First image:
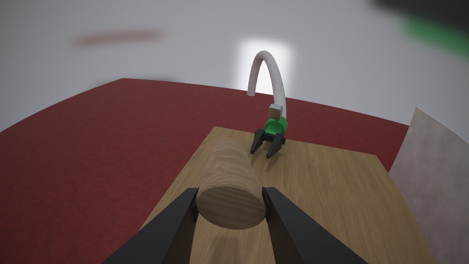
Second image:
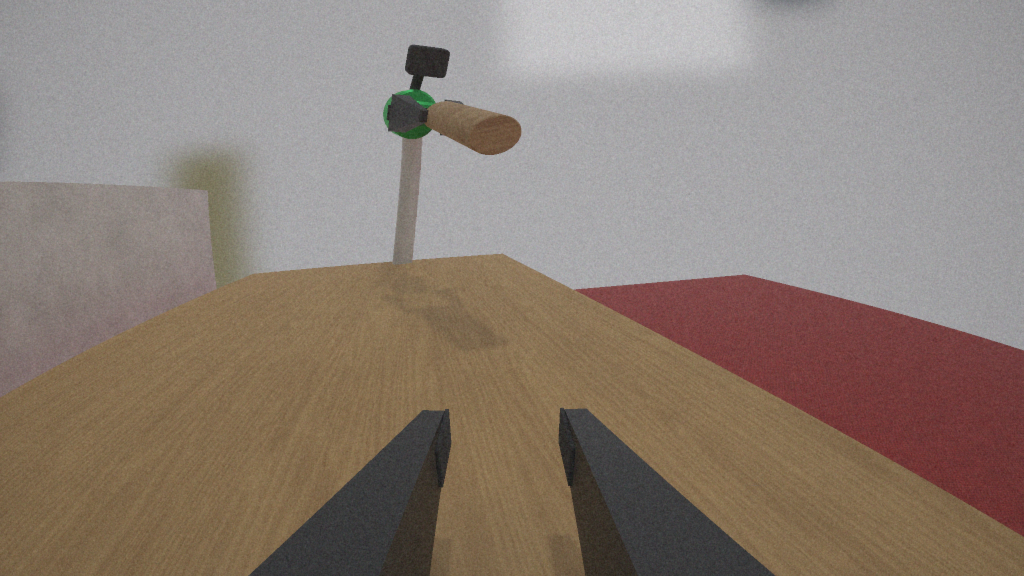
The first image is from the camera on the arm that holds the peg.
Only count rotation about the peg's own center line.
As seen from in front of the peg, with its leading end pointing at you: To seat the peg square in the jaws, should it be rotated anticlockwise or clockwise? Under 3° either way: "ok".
Clockwise

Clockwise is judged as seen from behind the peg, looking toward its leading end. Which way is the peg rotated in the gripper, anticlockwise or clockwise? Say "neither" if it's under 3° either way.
Clockwise

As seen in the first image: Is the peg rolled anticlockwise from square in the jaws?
No

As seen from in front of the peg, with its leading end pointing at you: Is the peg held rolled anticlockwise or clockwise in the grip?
Anticlockwise

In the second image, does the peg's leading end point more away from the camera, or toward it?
Toward
